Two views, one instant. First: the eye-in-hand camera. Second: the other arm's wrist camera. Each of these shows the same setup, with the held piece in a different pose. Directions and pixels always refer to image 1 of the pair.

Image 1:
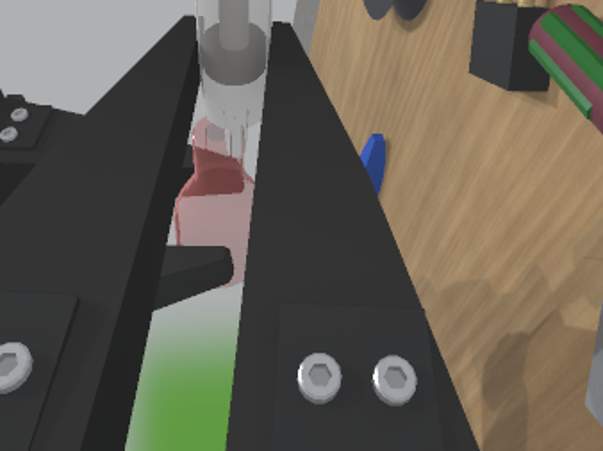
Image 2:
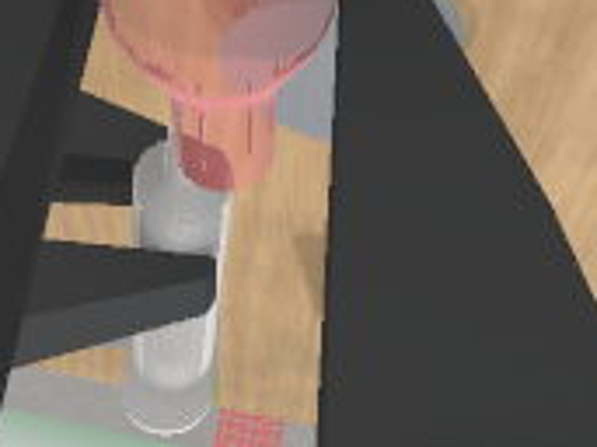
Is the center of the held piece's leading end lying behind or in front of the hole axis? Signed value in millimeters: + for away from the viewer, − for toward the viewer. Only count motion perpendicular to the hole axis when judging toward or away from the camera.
-6.1
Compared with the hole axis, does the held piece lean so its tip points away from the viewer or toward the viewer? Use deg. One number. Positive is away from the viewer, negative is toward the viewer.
4
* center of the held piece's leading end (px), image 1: (236, 149)
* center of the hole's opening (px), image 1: (218, 131)

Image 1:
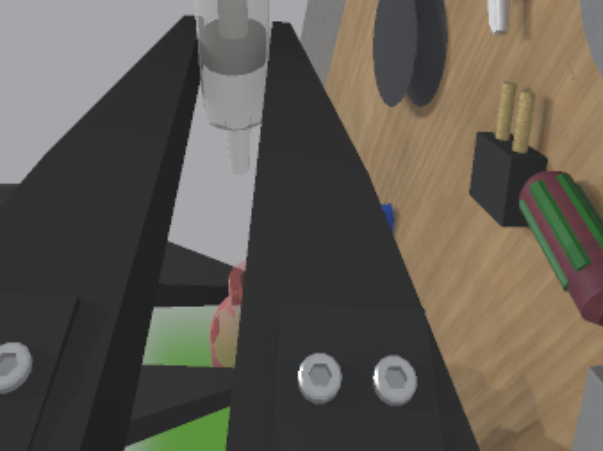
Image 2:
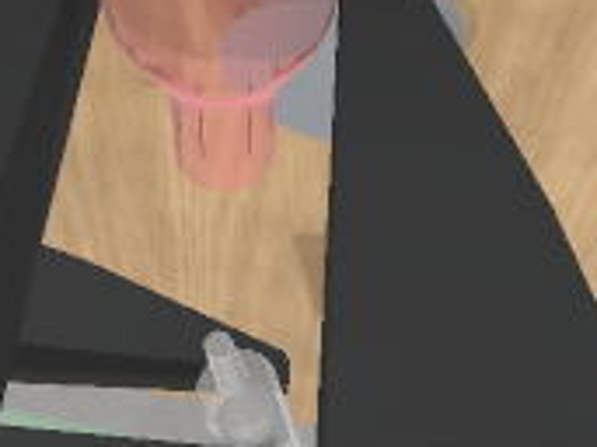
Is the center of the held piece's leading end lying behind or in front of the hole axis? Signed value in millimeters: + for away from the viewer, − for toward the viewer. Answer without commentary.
-1.4
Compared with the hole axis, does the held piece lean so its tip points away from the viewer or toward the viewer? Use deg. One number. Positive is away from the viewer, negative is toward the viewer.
-11
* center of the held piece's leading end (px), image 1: (239, 168)
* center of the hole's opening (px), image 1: (250, 279)

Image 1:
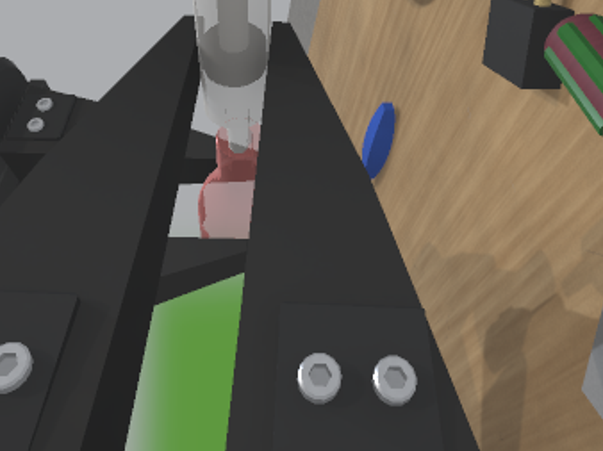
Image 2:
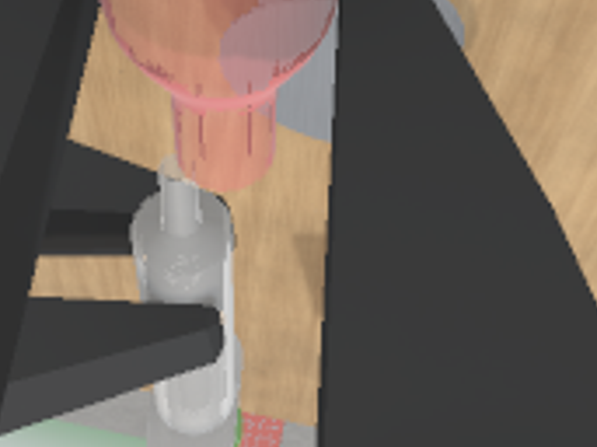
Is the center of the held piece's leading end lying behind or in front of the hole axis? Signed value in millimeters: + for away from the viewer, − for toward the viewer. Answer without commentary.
-6.4
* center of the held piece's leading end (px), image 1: (238, 145)
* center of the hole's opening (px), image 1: (240, 136)
